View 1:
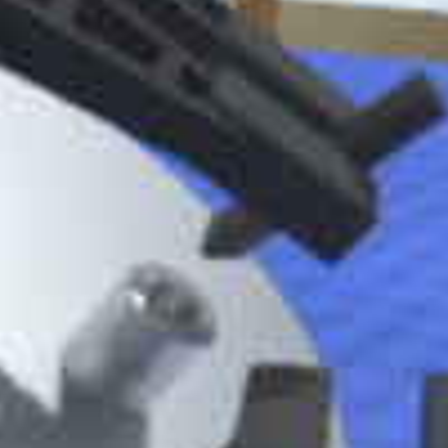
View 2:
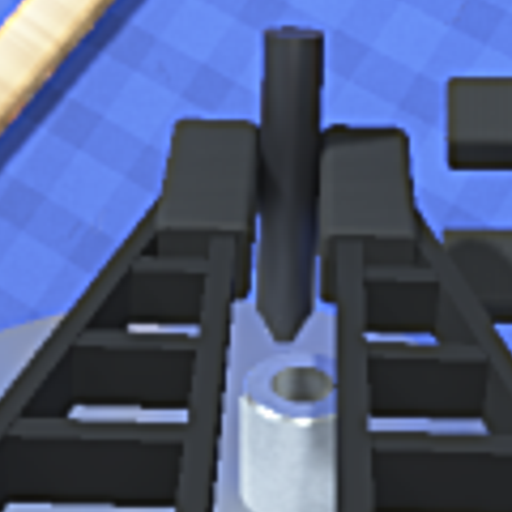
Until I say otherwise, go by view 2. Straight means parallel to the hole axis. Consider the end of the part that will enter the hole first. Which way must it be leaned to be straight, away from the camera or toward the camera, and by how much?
Away from the camera, 11°
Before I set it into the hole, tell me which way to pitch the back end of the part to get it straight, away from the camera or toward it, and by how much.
Toward the camera by 11°
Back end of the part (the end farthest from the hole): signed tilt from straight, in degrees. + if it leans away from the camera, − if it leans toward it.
11°
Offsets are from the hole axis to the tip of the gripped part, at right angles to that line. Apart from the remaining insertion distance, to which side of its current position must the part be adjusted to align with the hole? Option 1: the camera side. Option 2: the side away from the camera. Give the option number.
2
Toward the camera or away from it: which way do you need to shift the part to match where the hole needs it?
Away
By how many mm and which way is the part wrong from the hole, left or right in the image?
2.0 mm left
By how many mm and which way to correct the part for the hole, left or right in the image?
2.0 mm right
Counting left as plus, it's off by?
2.0 mm
